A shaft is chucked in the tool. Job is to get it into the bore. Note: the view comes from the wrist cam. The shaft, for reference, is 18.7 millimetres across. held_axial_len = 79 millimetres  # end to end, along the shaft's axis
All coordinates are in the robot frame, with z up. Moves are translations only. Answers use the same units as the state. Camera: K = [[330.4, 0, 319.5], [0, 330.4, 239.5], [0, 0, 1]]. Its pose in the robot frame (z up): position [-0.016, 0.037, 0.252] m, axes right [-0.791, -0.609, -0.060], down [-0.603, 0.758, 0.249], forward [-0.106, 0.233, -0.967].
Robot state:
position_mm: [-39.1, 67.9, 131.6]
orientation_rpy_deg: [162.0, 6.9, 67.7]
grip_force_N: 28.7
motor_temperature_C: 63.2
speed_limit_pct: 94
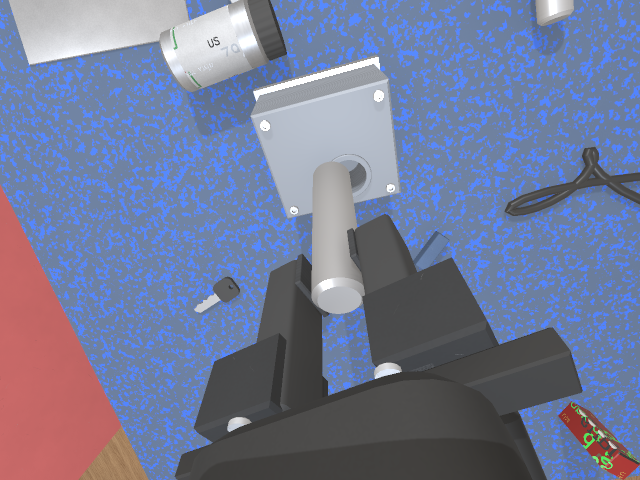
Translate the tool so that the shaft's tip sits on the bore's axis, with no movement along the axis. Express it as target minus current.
[-8.0, -4.0, -1.6]

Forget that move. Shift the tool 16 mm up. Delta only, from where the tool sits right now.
[0.0, 0.0, 16.0]
